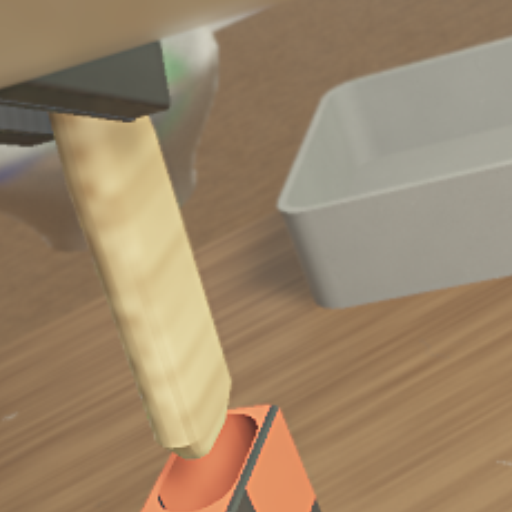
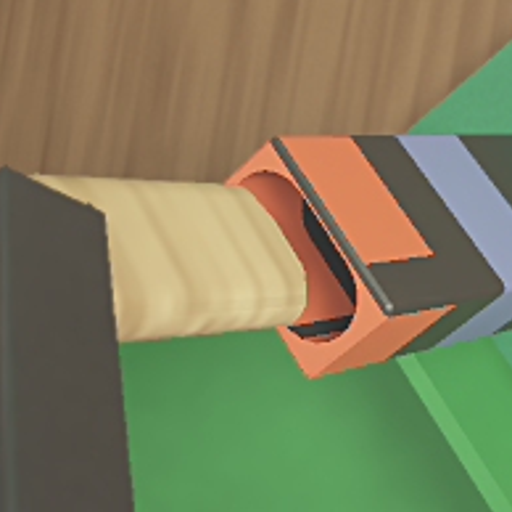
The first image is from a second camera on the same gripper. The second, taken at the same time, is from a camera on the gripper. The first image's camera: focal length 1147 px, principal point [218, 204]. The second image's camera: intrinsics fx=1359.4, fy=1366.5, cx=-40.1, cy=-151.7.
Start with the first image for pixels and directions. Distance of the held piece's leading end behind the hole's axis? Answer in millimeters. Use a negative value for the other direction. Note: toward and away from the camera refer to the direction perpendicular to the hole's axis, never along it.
-0.3

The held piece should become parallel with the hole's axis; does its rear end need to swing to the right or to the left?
left

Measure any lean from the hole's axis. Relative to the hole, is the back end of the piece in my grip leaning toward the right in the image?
Yes

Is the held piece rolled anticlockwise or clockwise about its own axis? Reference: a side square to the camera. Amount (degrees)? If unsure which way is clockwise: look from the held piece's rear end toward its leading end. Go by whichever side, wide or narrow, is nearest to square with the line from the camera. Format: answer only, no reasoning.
clockwise, 31 deg

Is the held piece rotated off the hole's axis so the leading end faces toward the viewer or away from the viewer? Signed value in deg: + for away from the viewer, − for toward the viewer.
3

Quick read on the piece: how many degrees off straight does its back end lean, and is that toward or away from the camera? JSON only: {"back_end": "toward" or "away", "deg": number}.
{"back_end": "toward", "deg": 3}
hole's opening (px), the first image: [208, 460]
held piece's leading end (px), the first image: [203, 436]
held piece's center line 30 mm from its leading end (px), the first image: [128, 207]
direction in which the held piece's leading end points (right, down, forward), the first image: [0.26, 0.88, 0.40]
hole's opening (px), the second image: [289, 254]
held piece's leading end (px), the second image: [274, 253]
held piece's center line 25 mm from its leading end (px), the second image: [132, 256]
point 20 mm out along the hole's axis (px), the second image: [168, 269]
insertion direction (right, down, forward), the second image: [0.72, 0.14, 0.68]
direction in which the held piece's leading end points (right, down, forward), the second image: [0.65, 0.20, 0.73]
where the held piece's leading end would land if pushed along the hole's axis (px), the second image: [293, 250]
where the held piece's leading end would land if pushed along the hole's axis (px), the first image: [213, 460]

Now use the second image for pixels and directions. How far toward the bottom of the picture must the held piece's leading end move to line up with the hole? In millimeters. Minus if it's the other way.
0.3
